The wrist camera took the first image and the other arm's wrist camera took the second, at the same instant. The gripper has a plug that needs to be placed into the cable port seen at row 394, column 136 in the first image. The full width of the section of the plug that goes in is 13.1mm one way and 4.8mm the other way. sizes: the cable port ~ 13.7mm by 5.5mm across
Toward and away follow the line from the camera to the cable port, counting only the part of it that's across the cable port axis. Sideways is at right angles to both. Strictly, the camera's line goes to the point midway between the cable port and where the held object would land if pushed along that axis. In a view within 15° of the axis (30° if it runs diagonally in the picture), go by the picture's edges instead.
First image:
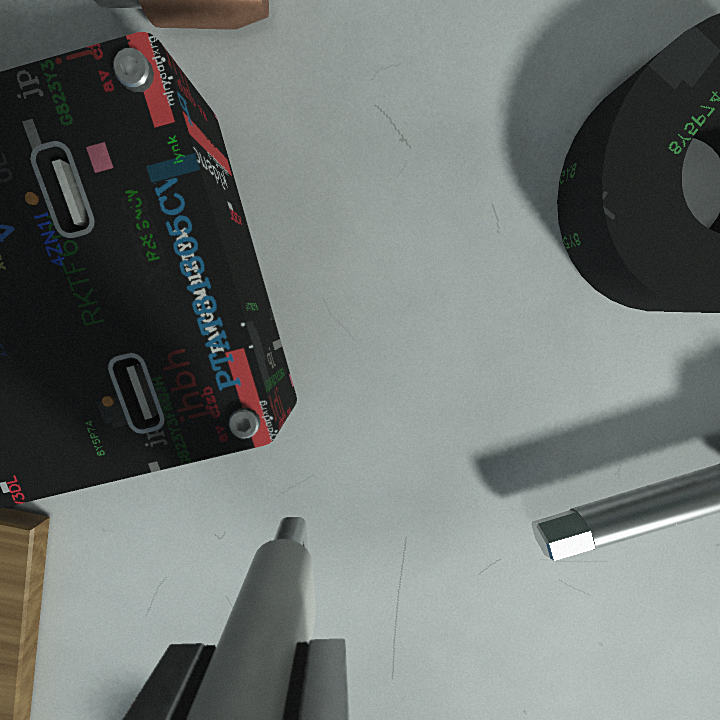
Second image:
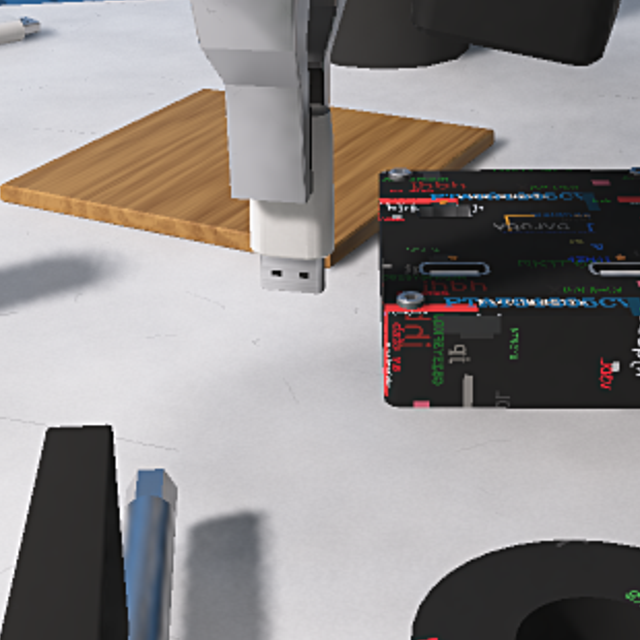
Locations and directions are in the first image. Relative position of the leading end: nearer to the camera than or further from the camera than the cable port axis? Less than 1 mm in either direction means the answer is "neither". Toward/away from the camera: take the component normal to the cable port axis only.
Further

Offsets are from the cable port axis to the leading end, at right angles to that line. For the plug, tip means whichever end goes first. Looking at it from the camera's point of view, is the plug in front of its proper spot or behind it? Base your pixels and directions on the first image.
behind

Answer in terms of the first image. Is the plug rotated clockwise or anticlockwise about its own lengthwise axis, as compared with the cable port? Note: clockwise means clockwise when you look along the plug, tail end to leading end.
Clockwise

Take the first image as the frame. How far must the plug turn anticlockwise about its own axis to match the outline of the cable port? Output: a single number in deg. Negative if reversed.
11.8
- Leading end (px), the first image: x=295, y=548
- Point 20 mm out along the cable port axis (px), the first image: x=40, y=433
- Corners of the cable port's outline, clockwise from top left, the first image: x=110, y=362, x=138, y=355, x=162, y=424, x=135, y=431
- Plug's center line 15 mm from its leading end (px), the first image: x=275, y=621
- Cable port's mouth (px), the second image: x=454, y=268
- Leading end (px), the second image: x=293, y=287
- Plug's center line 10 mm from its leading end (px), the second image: x=292, y=242
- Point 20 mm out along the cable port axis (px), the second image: x=455, y=183
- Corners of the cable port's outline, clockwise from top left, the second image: x=422, y=263, x=484, y=263, x=486, y=273, x=423, y=273
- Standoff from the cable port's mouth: 5.5 mm
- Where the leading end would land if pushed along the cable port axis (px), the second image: x=293, y=311
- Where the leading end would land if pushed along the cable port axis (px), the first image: x=300, y=529

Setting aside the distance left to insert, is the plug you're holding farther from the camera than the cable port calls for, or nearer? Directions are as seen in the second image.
Nearer

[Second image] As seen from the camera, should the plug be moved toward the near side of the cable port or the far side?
far
